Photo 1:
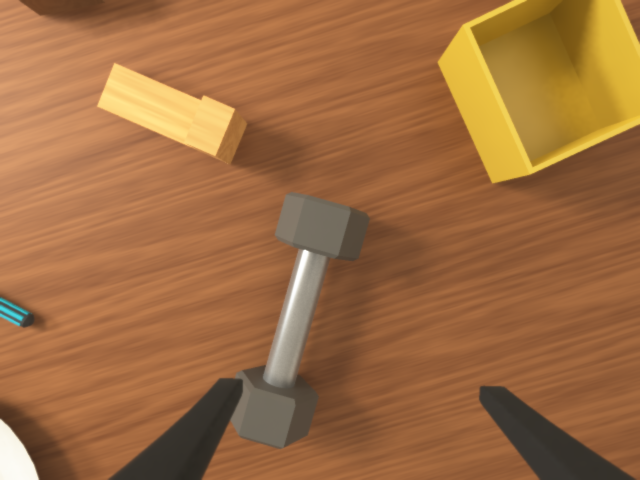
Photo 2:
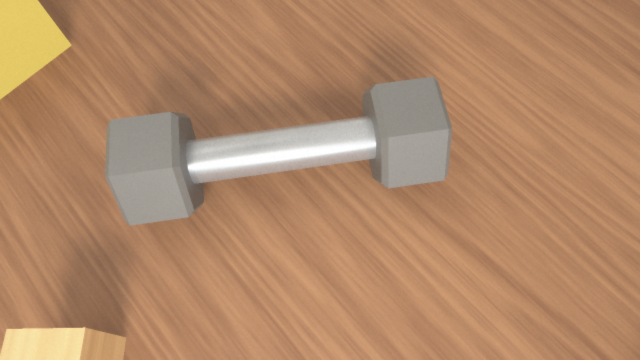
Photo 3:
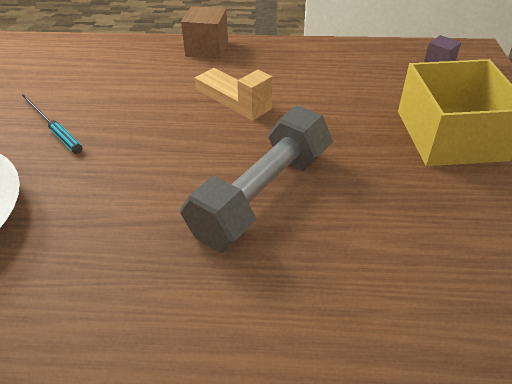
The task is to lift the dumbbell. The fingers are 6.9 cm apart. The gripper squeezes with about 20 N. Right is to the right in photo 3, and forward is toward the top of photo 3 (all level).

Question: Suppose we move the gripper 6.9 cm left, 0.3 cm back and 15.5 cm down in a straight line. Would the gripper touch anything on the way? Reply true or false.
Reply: false
